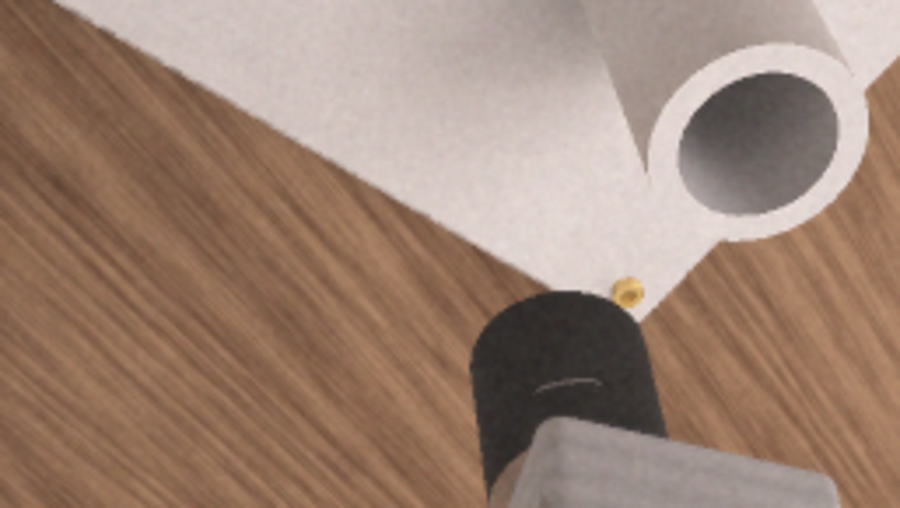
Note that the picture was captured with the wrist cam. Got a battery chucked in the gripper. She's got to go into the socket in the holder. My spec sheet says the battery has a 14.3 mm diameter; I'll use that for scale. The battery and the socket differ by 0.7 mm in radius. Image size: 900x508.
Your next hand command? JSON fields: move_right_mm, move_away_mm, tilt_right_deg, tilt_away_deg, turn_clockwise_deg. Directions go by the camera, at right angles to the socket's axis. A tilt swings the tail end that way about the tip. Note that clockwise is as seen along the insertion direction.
{"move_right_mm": 22.6, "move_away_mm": 11.1, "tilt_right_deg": 3, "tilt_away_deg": 1, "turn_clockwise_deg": 0}

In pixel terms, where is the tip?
(557, 359)

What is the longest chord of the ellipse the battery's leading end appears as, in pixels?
177 px

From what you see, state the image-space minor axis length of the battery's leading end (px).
136 px

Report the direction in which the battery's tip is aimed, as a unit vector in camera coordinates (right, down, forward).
[-0.11, -0.72, 0.69]

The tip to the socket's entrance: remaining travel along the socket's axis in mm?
31.4 mm

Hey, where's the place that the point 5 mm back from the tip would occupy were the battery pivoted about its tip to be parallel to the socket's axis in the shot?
(569, 399)

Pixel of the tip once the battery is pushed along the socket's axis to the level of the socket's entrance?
(497, 145)
